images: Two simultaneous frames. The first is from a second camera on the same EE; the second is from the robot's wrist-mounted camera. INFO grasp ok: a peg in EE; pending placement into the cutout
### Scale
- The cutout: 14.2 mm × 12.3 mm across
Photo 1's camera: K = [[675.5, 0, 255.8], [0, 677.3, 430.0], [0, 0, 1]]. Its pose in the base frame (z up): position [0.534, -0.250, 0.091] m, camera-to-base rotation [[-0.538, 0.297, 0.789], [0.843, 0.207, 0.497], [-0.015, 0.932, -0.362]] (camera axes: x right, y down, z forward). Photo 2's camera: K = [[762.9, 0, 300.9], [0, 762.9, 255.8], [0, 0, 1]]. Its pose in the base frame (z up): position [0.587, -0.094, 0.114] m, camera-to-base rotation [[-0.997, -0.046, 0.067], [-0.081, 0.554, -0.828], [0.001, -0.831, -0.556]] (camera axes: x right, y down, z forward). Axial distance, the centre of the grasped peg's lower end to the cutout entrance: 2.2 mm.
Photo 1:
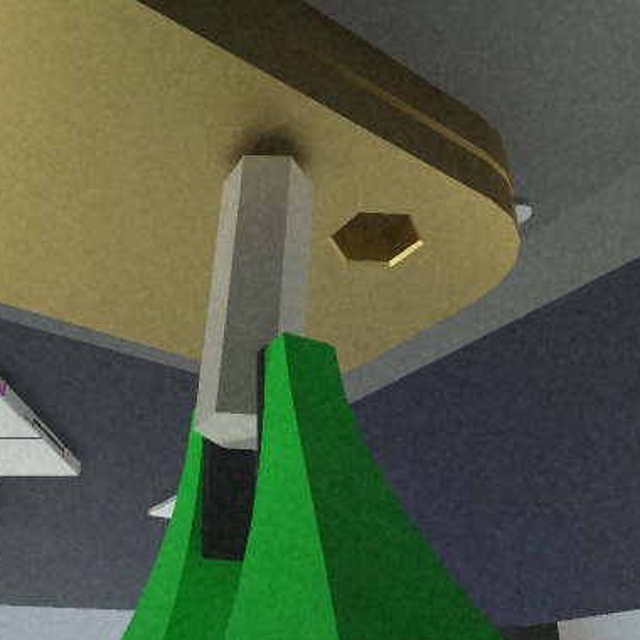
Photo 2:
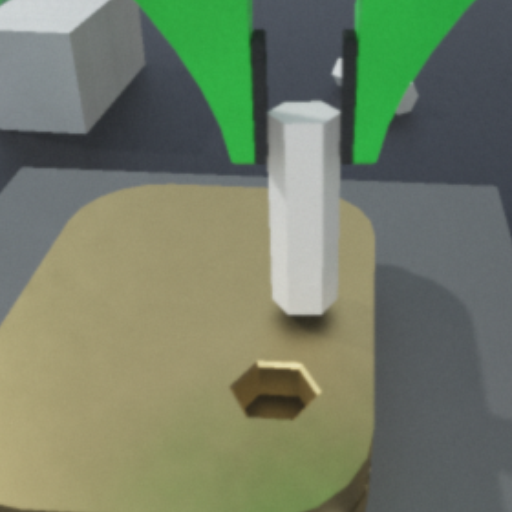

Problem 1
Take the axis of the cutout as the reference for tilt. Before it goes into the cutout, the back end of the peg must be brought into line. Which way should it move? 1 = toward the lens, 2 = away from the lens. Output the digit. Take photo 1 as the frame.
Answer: 2
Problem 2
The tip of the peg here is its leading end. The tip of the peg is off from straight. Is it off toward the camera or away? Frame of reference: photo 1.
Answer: away
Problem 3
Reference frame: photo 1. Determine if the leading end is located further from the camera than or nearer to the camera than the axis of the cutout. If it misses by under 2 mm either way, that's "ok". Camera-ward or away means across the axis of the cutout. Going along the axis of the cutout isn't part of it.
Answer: Nearer
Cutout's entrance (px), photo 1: [375, 241]
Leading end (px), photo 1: [268, 185]
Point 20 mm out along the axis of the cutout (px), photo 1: [382, 353]
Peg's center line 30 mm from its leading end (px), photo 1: [250, 381]
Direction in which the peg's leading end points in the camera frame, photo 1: [0.08, -0.92, 0.38]
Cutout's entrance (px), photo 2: [274, 389]
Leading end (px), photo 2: [305, 298]
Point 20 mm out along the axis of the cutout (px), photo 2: [272, 293]
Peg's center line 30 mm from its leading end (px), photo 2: [304, 150]
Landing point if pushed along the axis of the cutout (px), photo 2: [304, 307]
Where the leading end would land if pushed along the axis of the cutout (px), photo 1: [268, 172]
